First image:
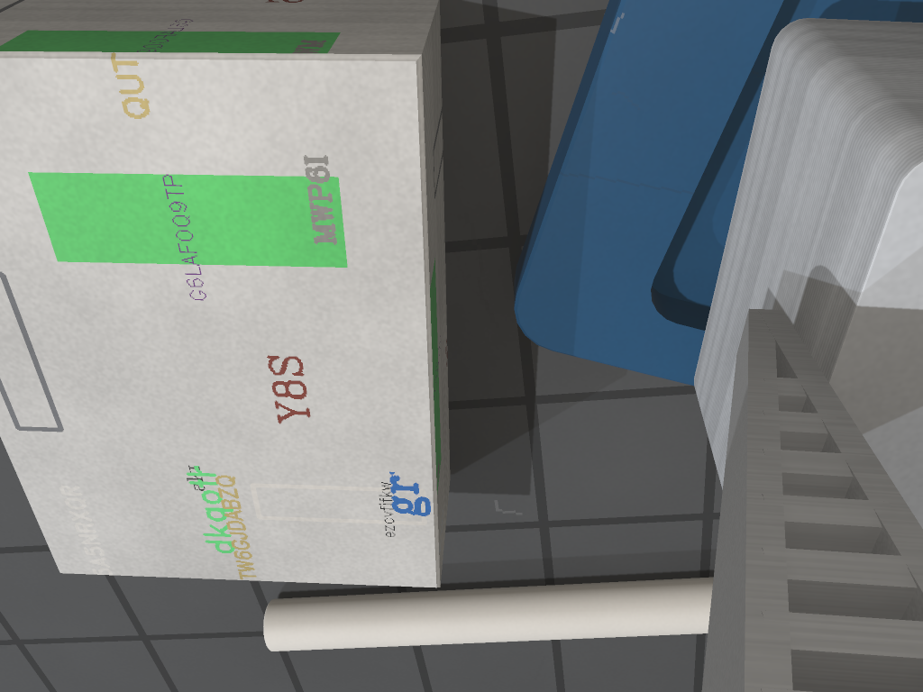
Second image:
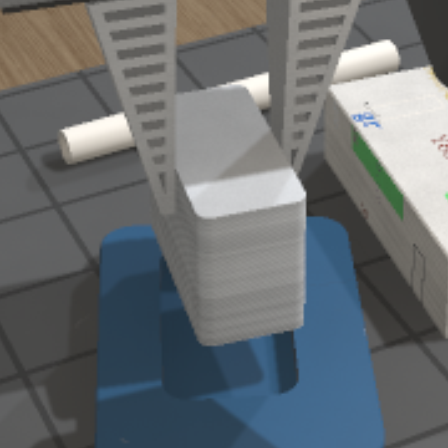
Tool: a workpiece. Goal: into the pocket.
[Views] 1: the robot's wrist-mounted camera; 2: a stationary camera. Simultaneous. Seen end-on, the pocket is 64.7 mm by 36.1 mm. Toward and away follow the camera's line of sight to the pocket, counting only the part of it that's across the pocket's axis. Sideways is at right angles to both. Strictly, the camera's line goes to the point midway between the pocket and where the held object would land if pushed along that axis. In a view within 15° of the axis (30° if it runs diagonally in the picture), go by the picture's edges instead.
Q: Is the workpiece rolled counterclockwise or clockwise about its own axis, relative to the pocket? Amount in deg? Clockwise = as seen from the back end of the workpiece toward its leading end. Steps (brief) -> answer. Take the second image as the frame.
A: Across its leading end, its midline runs from (173,281) to (274,261)
Matched to the pocket, that would run from (172,273) to (276,269)
So it's rolled about 13° counterclockwise
Answer: counterclockwise, 13°

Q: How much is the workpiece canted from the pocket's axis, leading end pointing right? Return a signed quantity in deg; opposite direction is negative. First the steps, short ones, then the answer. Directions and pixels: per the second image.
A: Leading end at (224,271)
30 mm back along its center line: (223,183)
If it were straight, that would be at (222,183)
The difference has a component of 1.2 px right
At about 3.71 px/mm, that's 1.2 / 3.71 = 0.3 mm
Its back end leans asin(0.3 / 30) = 1° that way, so its leading end points left
Answer: -1

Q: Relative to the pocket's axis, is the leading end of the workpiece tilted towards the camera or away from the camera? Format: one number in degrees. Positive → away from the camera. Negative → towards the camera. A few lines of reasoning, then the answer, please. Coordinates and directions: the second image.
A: Leading end at (224,271)
30 mm back along its center line: (223,183)
If it were straight, that would be at (222,183)
The difference has a component of 0.3 px towards the camera
At about 2.17 px/mm, that's 0.3 / 2.17 = 0.1 mm
Its back end leans asin(0.1 / 30) = 0° that way
Answer: 0

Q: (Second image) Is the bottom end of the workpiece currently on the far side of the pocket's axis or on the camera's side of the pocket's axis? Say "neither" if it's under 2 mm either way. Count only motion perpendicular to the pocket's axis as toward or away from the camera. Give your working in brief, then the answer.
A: The second image: leading end at (224,271), pocket at (225,315)
The first image: leading end at (834,238), pocket at (841,162)
Let g be the gap along the axis, d the offset away from the second image's camera, and s the offset to the right in the second image
s ≈ 0.0 mm
In the second image it looks 12.2 mm out along the axis: 0.76 g + 0.64 d = 12.2
In the first image it looks -6.7 mm across the axis (right is positive): -0.88 d - 0.47 s = -6.7
Solving: g = 9.6 mm, d = 7.6 mm
Answer: far side
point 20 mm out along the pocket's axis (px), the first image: (893,227)
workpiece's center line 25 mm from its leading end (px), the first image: (900,341)
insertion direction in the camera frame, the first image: [0.05, -0.58, 0.81]
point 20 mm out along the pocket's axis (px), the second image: (224,258)
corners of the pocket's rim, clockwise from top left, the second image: (158,247), (281,240), (301,393), (162,401)
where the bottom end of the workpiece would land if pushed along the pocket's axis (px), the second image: (225,298)
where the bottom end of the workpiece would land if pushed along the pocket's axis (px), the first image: (813,208)
